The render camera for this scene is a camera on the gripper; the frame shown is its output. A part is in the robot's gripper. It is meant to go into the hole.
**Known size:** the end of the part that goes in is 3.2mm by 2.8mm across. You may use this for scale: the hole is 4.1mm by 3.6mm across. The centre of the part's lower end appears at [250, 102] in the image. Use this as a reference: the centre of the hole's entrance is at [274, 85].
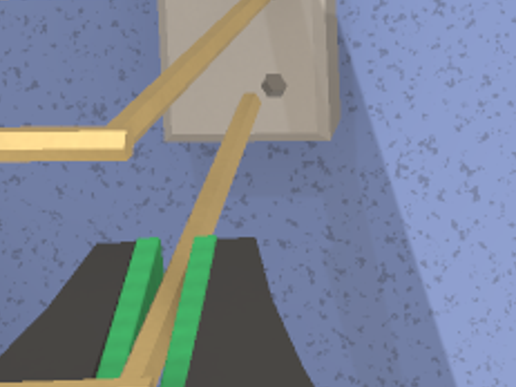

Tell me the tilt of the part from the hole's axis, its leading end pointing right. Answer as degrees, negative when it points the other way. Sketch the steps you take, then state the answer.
Leading end at [250, 102]
50 mm back along its center line: [195, 239]
If it were straight, that would be at [150, 238]
The difference has a component of 43.6 px right
At about 9.76 px/mm, that's 43.6 / 9.76 = 4.5 mm
Its back end leans asin(4.5 / 50) = 5° that way, so its leading end points left
So: -5
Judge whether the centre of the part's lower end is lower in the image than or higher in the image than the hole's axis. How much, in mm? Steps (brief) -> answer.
Leading end at [250, 102], hole at [274, 85]
Gap along the axis ≈ 18.0 mm
Pushed straight in, it lands at [273, 70]
Its miss has a component of 15.2 px up in the image
Scale that way ≈ 6.49 px/mm
Offset = 15.2 / 6.49 = 2.3 mm
So: 2.3 mm higher
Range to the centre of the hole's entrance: 20.4 cm
